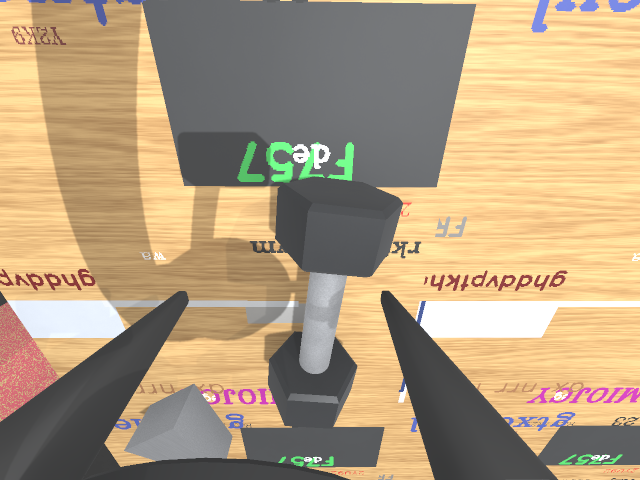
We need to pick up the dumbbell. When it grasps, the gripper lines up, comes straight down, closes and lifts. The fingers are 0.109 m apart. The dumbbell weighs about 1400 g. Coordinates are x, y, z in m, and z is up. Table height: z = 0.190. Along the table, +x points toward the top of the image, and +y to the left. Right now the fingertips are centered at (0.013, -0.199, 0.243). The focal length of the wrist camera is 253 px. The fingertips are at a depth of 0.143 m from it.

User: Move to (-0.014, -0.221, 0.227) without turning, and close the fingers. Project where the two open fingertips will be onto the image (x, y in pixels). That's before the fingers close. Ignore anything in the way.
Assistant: (241, 312) and (404, 311)

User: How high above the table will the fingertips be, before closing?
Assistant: 0.037 m

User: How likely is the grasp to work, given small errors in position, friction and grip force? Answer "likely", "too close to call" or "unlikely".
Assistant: unlikely

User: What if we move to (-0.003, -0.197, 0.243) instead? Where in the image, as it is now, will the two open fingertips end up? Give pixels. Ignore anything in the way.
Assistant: (190, 317) and (374, 317)
